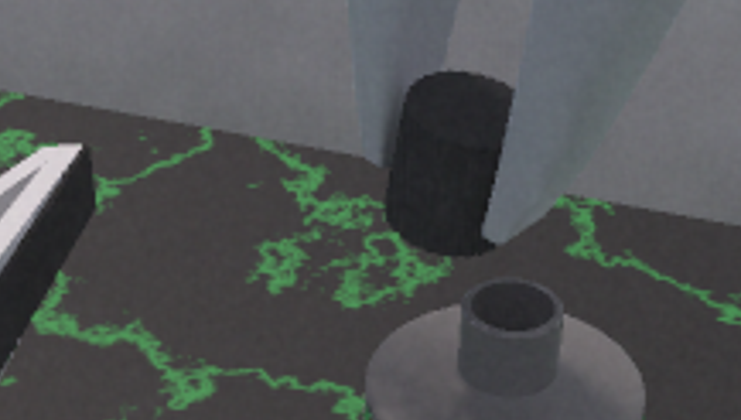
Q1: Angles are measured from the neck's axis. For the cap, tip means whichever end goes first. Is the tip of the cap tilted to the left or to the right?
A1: The tip is tilted to the left.

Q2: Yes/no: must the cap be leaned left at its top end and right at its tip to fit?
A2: yes

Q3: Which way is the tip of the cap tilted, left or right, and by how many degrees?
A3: Left, 8 degrees

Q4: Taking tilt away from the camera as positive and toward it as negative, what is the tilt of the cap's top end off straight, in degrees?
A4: -6°

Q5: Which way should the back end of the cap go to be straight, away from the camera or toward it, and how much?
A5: Away from the camera, 6 degrees.

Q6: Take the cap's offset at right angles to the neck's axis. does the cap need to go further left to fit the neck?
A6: no

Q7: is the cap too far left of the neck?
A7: yes

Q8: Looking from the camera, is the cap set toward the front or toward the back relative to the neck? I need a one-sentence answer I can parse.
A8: It is set toward the back.

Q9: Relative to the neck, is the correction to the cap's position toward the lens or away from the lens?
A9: Toward the lens
